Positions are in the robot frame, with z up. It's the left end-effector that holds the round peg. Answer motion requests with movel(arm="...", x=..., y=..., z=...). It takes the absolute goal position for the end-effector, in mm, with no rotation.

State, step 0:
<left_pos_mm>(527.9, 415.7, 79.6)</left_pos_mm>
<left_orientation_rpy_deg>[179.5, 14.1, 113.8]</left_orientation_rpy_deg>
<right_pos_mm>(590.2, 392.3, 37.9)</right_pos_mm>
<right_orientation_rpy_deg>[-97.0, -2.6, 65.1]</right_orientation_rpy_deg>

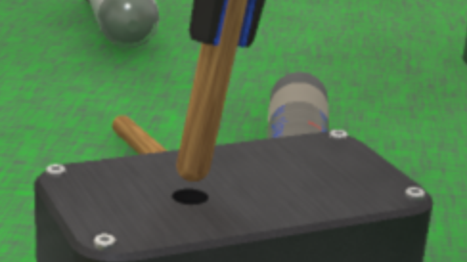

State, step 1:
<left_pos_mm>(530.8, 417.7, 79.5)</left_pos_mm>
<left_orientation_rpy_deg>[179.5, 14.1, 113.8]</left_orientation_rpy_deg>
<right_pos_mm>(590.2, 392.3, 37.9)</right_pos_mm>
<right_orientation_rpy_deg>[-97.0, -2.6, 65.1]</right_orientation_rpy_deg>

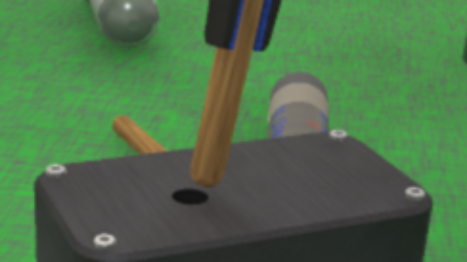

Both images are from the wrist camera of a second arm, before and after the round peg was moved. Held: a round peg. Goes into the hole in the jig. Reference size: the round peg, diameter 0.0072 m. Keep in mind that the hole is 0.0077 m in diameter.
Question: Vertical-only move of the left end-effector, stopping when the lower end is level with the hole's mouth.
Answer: movel(arm="left", x=530.8, y=417.7, z=78.1)
